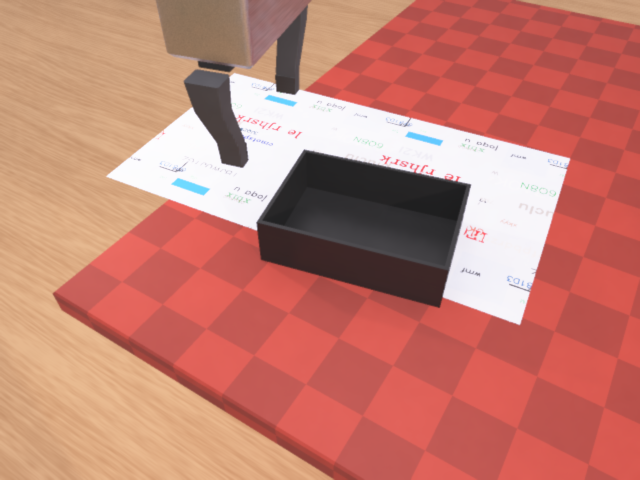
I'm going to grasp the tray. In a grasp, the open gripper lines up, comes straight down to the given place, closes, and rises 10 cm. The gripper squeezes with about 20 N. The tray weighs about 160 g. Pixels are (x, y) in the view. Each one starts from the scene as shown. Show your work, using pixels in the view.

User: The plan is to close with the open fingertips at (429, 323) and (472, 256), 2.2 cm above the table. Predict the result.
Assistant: Way in: clear.
The fingers overlap it by 2.9 cm from their tips.
They meet a corner or a slope.
That's too steep for friction to hold.
Answer: It slips out as the fingers close.

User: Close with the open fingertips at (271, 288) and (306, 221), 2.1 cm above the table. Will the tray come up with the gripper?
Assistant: Way in: clear.
The fingers overlap it by 3.0 cm from their tips.
Width at the pads: 0.3 cm
Once gripped, the pads press on it head-on.
Weight: about 160 g
Center of mass: (365, 227), 8.2 cm horizontally from the middle of where it's gripped
The pads can hold that.
Answer: Yes

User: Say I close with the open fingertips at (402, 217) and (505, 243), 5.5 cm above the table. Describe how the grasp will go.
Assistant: Way in: clear.
Between the pads: nothing. They close 0.4 cm short of it.
Answer: The fingers miss it, and close on air.

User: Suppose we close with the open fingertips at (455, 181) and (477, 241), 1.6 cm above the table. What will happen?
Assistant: Way in: clear.
The fingers overlap it by 3.5 cm from their tips.
They meet a corner or a slope.
That's too steep for friction to hold.
Answer: It slips out as the fingers close.

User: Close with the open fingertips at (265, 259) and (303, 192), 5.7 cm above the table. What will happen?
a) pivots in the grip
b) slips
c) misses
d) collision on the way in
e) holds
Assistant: Way in: clear.
Between the pads: nothing. They close 0.5 cm short of it.
Answer: c
